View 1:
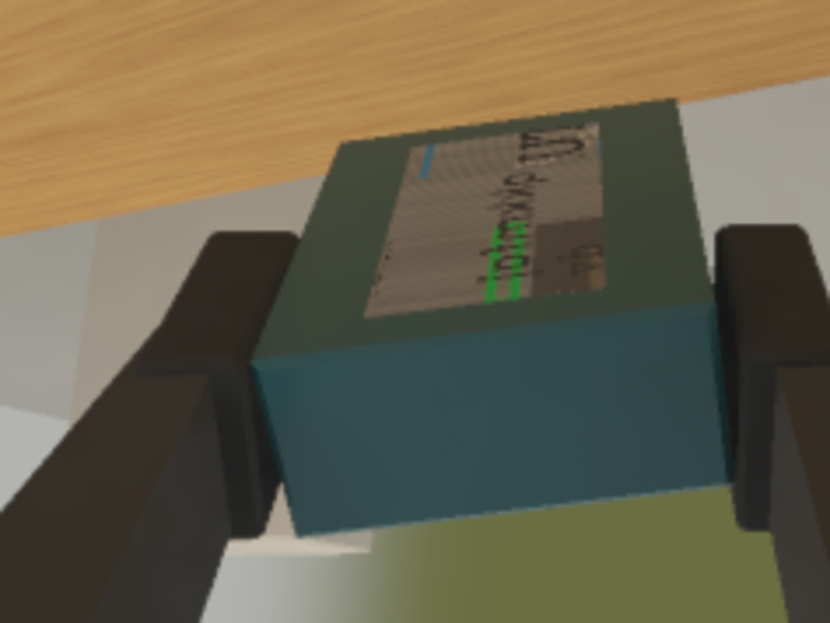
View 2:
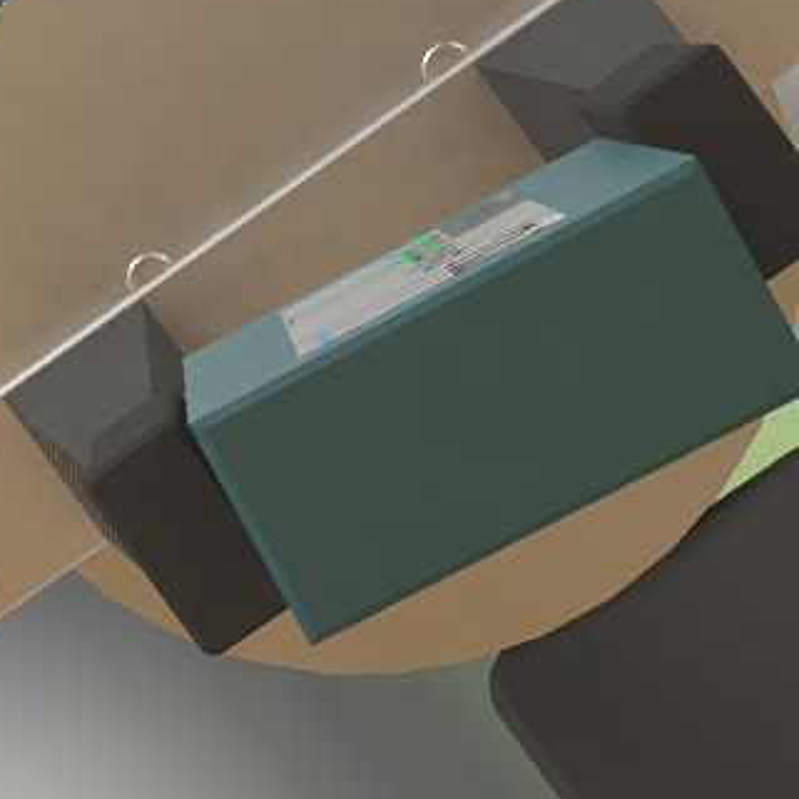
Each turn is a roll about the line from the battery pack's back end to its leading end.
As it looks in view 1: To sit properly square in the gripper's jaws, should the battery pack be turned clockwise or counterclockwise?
clockwise

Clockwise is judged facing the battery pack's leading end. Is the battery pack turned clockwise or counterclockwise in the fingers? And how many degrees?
7 deg clockwise

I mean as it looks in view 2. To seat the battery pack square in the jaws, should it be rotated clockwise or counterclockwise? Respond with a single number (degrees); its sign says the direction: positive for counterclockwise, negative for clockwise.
7
